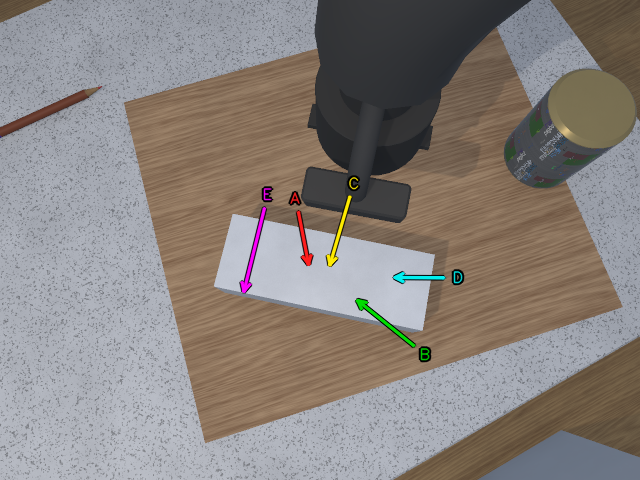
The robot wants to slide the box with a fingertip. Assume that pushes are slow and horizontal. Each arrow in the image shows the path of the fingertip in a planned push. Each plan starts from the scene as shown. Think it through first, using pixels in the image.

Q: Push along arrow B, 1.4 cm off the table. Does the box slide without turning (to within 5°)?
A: Center of mass: [324, 274]
Path: [413, 345] to [357, 300]
Looking along the push, its line passes 0.2 cm right of the center of mass.
The fingertip meets that side 63° from head-on, so it slides along it, and the force ends up right of the center of mass.
That turns it counterclockwise.
Answer: No

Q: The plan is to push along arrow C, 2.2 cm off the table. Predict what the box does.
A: Center of mass: [324, 274]
Path: [349, 196] to [329, 264]
Looking along the push, its line passes 0.2 cm left of the center of mass.
That leaves almost no lever to turn it.
Answer: It slides along with almost no turn.

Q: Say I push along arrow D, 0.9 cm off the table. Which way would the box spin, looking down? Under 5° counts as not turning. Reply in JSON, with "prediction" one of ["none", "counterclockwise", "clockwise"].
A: Center of mass: [324, 274]
Path: [443, 277] to [395, 277]
The line of the push goes through the center of mass.
That leaves almost no lever to turn it.
Answer: {"prediction": "none"}
